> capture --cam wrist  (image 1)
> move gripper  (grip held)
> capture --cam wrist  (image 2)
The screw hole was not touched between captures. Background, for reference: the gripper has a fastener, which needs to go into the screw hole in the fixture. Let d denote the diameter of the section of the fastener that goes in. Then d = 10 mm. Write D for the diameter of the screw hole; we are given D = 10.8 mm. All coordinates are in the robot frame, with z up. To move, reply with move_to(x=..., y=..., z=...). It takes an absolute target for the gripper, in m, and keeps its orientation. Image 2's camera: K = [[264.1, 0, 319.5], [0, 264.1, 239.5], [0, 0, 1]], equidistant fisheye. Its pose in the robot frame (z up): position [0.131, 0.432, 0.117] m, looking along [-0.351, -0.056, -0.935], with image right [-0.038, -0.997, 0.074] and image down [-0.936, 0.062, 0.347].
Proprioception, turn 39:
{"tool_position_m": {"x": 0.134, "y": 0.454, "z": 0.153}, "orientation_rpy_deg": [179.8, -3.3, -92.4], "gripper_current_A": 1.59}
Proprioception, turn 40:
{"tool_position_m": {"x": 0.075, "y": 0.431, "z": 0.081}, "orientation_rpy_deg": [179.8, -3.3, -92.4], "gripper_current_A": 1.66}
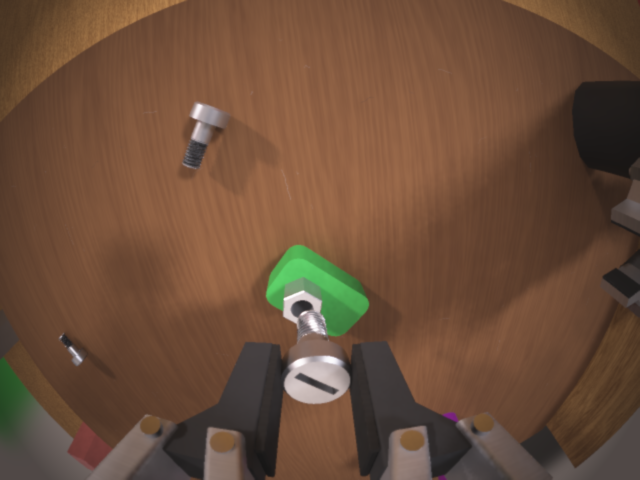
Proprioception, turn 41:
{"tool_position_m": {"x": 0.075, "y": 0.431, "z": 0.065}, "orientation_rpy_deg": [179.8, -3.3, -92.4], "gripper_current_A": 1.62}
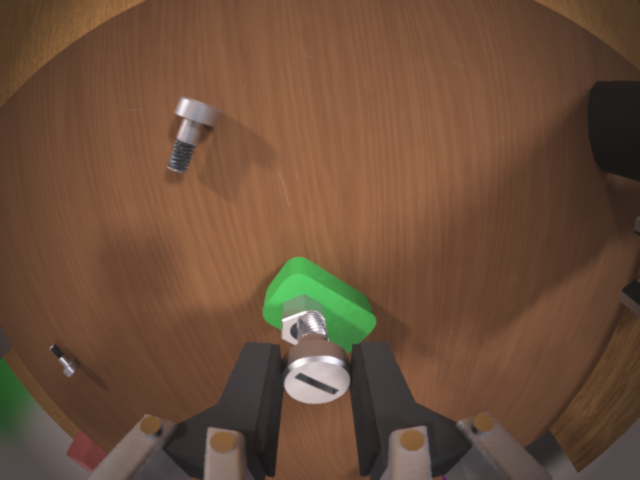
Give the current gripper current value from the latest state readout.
1.62 A
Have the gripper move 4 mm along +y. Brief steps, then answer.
Now at {"x": 0.075, "y": 0.431, "z": 0.065}
Move by {"x": 0.000, "y": 0.004, "z": 0.000}
x: 0.075 + 0.000 = 0.075
y: 0.431 + 0.004 = 0.435
z: 0.065 + 0.000 = 0.065
Answer: move_to(x=0.075, y=0.435, z=0.065)
